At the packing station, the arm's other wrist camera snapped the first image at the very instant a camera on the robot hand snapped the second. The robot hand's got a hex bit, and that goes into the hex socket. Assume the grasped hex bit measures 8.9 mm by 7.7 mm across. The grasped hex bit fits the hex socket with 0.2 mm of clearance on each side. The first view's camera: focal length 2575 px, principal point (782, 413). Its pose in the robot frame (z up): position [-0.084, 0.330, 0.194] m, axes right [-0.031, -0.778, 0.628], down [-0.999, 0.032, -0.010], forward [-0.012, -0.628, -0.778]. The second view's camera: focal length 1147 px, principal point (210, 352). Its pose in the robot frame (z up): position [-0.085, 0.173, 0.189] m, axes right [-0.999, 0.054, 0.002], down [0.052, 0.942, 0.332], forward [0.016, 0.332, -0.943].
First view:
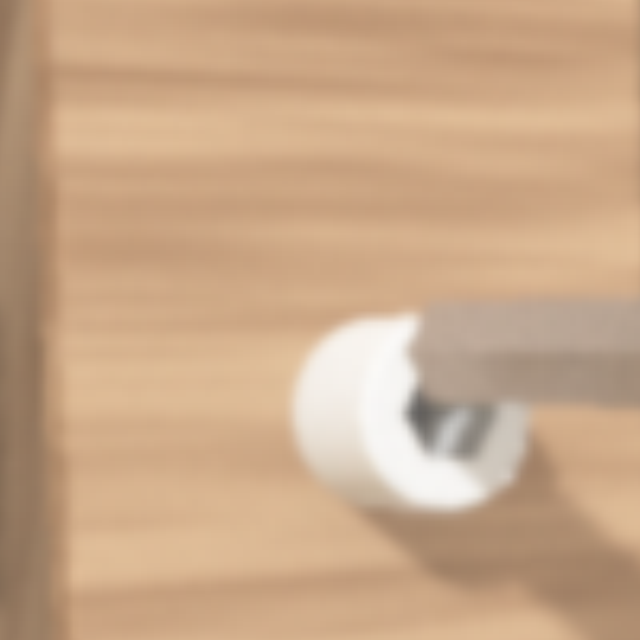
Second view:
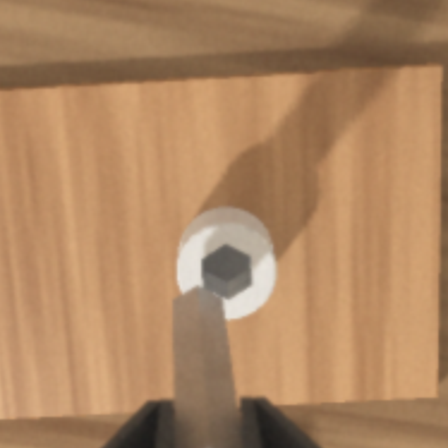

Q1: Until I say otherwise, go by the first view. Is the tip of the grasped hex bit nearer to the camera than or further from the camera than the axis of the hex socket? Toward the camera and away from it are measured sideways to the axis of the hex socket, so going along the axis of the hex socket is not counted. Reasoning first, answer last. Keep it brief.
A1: The first view: tip at (450, 351), hex socket at (450, 412)
The second view: tip at (197, 311), hex socket at (227, 272)
Let g be the gap along the axis, d the offset away from the first view's camera, and s the offset downward in the first view
s ≈ -4.8 mm
In the first view it looks 0.1 mm out along the axis: 0.52 g + 0.85 d + 0.02 s = 0.1
In the second view it looks 5.7 mm out along the axis: 0.27 g - 0.96 d = 5.7
Solving: g = 6.9 mm, d = -4.0 mm
So: Nearer
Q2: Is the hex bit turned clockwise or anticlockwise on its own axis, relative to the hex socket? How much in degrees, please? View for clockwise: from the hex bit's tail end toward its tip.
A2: Clockwise, 2 degrees
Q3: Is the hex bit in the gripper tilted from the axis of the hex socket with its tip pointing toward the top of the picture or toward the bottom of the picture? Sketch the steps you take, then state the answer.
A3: Tip at (450, 351)
20 mm back along its center line: (584, 352)
If it were straight, that would be at (597, 343)
The difference has a component of 8.6 px toward the bottom of the picture
At about 13.99 px/mm, that's 8.6 / 13.99 = 0.6 mm
Its tail end leans asin(0.6 / 20) = 2° that way, so its tip points toward the top of the picture
So: Up
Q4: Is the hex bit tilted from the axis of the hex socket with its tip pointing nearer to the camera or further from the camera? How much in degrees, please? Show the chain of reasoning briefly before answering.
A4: Tip at (450, 351)
20 mm back along its center line: (584, 352)
If it were straight, that would be at (597, 343)
The difference has a component of 13.6 px nearer to the camera
At about 11.54 px/mm, that's 13.6 / 11.54 = 1.2 mm
Its tail end leans asin(1.2 / 20) = 3° that way, so its tip points further from the camera
So: Further, 3 degrees
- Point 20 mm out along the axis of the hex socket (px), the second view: (229, 310)
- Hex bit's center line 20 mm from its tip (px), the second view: (201, 363)
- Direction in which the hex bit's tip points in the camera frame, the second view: [-0.04, -0.39, 0.92]
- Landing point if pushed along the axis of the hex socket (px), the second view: (198, 298)
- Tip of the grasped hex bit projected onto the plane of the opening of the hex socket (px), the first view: (405, 354)
